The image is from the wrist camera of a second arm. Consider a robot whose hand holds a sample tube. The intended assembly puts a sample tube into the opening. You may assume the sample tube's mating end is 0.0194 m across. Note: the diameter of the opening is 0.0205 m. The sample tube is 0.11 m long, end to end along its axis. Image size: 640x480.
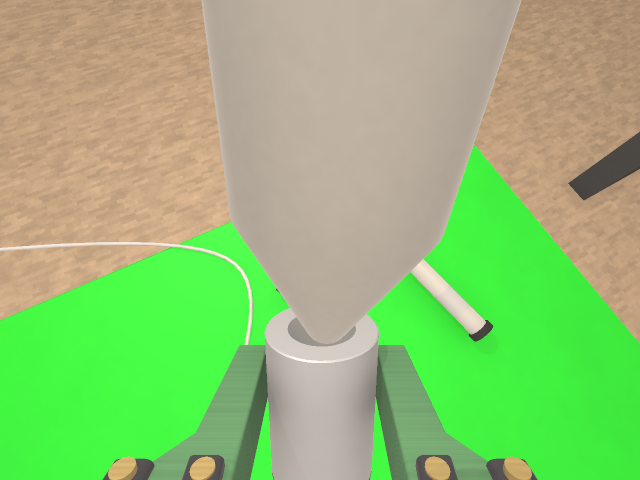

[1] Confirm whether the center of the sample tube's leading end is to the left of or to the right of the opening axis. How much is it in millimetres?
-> Right, 0.7 mm

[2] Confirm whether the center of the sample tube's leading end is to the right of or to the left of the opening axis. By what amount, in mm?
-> Right, 0.7 mm

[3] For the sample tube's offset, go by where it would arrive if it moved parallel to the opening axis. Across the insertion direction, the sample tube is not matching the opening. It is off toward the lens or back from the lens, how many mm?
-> Toward the lens, 52.0 mm.

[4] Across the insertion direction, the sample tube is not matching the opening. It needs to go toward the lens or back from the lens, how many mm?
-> Back from the lens, 52.0 mm.

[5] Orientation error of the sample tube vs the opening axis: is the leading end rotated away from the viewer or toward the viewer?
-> Away

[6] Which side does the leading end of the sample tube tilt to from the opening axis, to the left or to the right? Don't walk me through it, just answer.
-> Left
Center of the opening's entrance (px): (321, 327)
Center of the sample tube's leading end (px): (326, 327)
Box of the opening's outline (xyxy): [287, 311, 355, 346]
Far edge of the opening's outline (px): (321, 311)
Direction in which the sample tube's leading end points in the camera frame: [-0.06, 0.81, 0.59]
